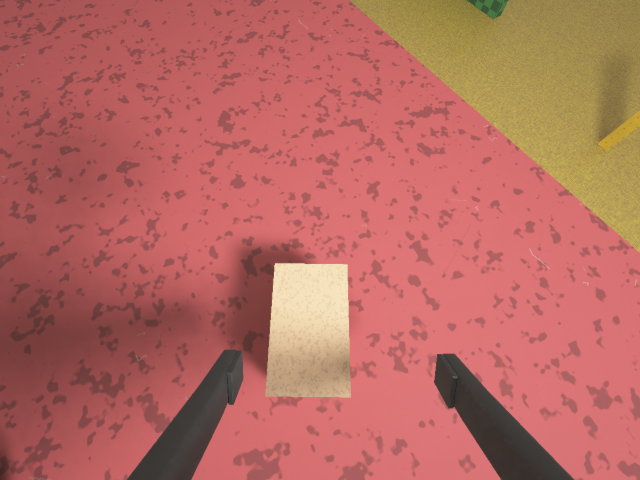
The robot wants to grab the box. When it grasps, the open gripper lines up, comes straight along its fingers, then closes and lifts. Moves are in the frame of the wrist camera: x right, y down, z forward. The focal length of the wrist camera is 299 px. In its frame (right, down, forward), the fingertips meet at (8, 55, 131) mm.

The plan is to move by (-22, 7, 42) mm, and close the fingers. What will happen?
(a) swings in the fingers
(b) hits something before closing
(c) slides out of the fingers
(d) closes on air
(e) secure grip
e
